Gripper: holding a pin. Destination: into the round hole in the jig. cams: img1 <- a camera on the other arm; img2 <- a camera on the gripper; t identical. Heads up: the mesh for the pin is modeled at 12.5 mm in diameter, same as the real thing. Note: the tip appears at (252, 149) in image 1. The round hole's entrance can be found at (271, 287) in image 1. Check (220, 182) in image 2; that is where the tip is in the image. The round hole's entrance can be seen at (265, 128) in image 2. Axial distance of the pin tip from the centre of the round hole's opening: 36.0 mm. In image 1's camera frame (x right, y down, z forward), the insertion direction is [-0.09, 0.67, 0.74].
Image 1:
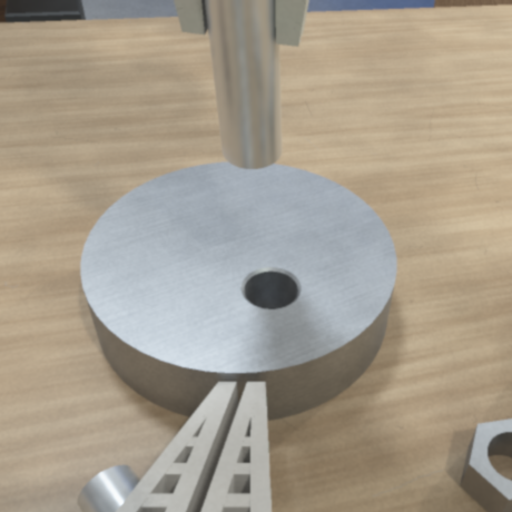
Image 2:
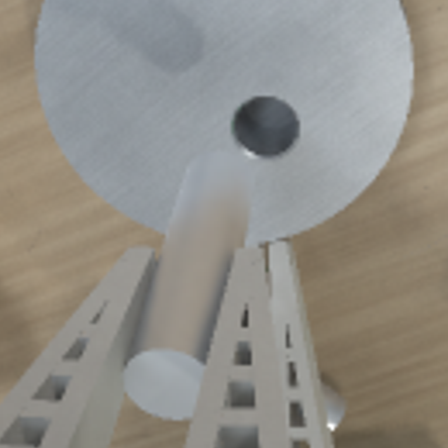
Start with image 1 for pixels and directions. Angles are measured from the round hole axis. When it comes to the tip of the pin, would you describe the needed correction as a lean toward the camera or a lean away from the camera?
Toward
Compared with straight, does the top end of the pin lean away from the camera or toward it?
toward
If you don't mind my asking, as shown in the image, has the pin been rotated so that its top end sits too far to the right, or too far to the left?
Its top end sits 2° too far to the left.
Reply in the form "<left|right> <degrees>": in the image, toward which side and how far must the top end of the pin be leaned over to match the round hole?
right 2
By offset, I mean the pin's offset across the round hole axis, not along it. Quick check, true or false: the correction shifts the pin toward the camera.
True
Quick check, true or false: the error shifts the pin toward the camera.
False
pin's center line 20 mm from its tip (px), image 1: (246, 62)
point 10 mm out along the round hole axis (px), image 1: (271, 257)
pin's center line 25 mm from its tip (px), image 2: (198, 265)
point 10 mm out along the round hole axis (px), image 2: (261, 147)
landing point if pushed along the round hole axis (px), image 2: (242, 110)
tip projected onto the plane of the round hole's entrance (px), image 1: (255, 273)
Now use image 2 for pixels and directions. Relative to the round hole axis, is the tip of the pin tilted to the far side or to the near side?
near side
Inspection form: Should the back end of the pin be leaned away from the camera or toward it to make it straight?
The back end should be leaned 6° toward the camera.
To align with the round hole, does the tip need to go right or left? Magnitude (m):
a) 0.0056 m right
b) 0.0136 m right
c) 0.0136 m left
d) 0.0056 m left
a
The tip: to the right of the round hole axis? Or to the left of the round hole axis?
left
